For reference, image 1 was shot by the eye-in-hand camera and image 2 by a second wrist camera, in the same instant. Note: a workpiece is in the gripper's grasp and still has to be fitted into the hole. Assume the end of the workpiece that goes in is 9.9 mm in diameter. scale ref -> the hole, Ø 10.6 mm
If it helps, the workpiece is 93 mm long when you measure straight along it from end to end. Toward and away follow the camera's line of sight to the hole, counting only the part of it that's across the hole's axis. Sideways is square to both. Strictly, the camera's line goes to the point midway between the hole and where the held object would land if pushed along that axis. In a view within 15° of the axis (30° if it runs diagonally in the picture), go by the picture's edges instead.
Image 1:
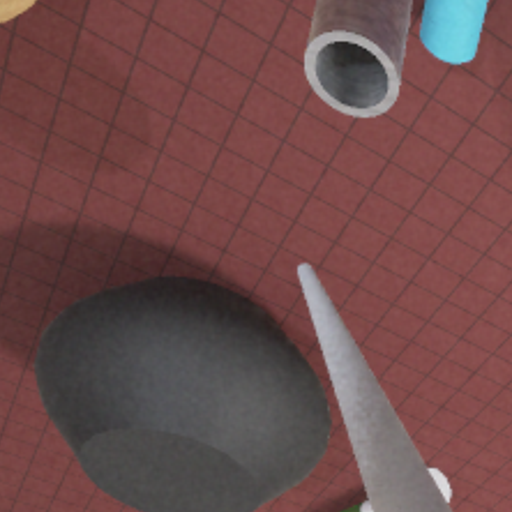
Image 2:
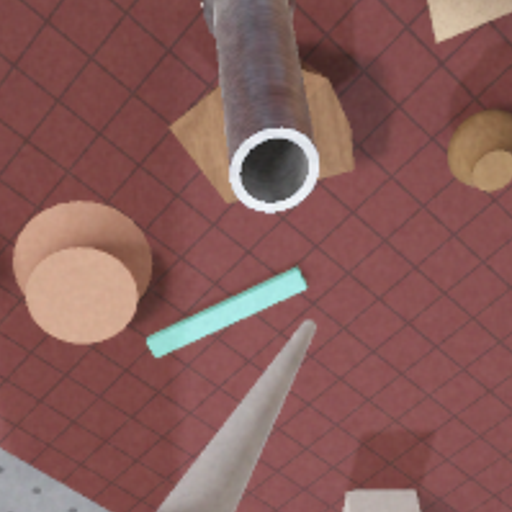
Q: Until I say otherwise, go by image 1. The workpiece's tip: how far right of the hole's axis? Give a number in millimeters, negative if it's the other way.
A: -1.4
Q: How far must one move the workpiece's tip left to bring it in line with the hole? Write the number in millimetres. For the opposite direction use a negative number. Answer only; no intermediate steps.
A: -1.4
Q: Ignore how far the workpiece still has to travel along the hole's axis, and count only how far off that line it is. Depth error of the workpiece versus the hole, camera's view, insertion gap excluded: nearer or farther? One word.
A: farther
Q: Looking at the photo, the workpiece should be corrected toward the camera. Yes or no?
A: Yes
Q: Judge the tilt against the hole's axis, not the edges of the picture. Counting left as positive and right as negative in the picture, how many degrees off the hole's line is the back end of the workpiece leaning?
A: -23°
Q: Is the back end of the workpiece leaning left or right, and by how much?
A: Right, 23°
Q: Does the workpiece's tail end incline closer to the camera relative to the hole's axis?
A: Yes
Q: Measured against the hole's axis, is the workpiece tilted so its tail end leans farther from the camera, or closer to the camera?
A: Closer
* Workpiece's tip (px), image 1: (304, 269)
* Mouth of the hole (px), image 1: (352, 75)
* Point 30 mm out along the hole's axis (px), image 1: (324, 224)
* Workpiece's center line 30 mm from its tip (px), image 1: (377, 434)
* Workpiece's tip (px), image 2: (309, 326)
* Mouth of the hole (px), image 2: (274, 171)
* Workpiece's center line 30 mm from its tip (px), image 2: (223, 470)
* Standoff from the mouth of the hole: 38.1 mm
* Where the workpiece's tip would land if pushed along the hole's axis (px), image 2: (284, 171)
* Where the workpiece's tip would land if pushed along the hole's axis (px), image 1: (341, 75)
